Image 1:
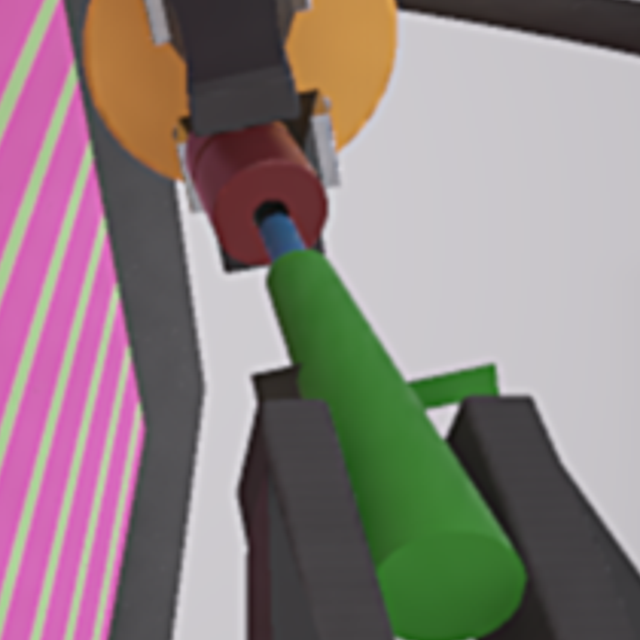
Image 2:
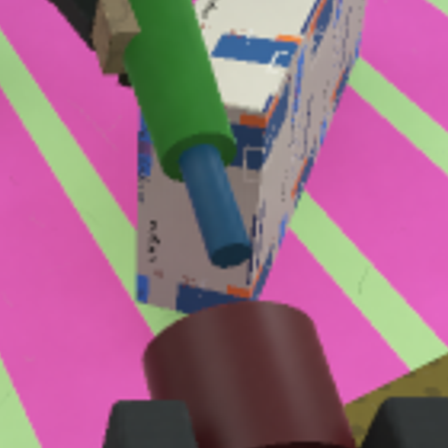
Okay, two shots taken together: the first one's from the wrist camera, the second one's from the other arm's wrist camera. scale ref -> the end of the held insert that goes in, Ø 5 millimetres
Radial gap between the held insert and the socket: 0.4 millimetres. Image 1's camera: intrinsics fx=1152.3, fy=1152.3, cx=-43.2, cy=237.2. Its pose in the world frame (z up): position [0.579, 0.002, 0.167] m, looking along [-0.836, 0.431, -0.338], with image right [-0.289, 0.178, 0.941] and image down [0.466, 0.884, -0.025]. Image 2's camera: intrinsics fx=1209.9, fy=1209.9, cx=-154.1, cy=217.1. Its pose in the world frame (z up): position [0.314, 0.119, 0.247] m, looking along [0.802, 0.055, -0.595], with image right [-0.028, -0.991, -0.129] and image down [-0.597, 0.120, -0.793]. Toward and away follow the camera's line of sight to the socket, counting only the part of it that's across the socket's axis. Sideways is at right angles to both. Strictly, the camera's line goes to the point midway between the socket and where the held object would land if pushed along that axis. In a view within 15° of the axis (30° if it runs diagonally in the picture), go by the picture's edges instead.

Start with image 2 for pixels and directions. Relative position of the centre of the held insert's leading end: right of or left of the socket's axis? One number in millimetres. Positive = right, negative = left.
3
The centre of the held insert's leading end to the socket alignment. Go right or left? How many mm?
left, 3 mm
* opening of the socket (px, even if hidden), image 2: (226, 345)
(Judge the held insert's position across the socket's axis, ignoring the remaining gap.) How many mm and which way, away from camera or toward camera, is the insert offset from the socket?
3 mm away from the camera.
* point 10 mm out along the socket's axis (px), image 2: (204, 269)
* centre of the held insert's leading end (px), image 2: (231, 255)
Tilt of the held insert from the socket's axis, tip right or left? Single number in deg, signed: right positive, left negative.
1
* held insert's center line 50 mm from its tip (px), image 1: (372, 433)
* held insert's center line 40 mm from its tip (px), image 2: (153, 22)
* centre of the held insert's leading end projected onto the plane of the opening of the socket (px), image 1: (257, 194)
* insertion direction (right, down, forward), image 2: [0.06, 0.80, -0.60]
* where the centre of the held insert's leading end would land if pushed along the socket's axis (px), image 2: (260, 349)
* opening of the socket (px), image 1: (270, 215)
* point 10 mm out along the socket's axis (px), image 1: (286, 243)
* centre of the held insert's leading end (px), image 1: (276, 229)
